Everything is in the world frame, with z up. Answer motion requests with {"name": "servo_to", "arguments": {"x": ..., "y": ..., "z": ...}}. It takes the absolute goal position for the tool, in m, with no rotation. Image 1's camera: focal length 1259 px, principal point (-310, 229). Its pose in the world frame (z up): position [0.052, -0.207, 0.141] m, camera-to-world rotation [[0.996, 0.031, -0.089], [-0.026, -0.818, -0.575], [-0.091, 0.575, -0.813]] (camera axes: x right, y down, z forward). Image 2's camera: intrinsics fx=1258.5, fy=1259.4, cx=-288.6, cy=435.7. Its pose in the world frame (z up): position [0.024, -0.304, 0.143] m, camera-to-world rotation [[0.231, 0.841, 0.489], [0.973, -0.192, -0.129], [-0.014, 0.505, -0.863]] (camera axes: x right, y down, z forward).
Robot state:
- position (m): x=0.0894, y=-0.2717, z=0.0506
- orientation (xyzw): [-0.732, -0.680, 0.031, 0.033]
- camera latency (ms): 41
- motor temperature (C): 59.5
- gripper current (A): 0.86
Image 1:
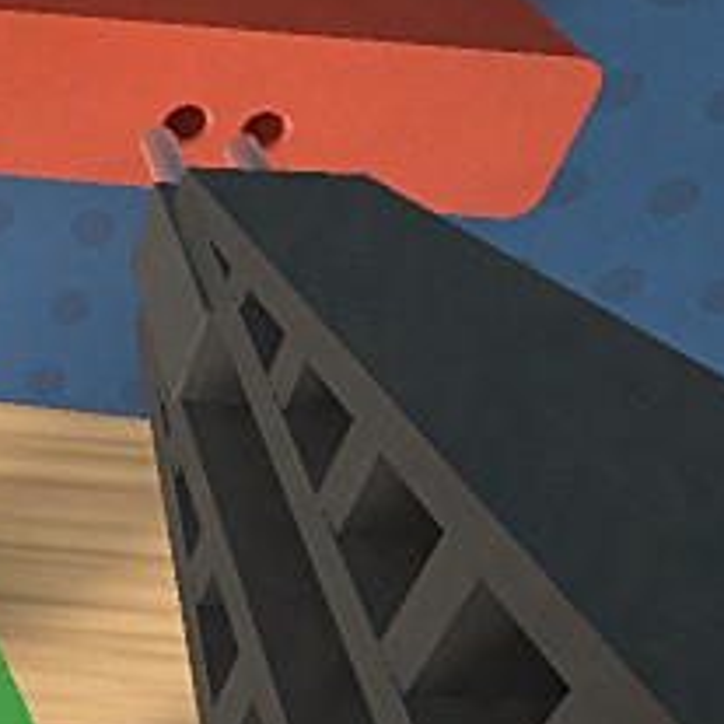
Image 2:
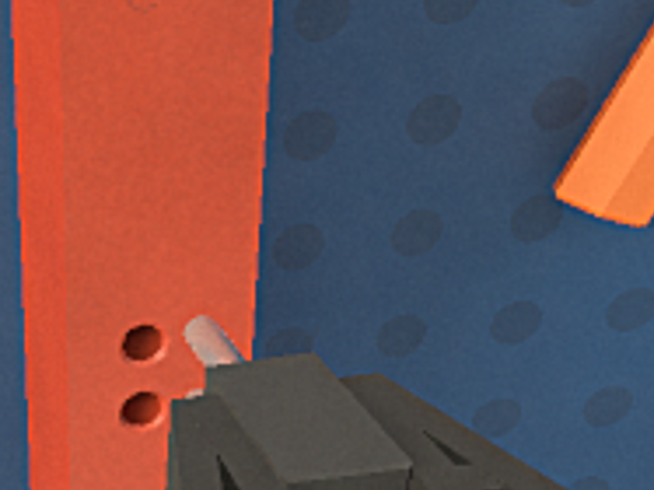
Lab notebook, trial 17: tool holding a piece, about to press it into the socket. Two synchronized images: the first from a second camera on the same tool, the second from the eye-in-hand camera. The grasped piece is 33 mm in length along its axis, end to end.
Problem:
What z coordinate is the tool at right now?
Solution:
0.0506 m
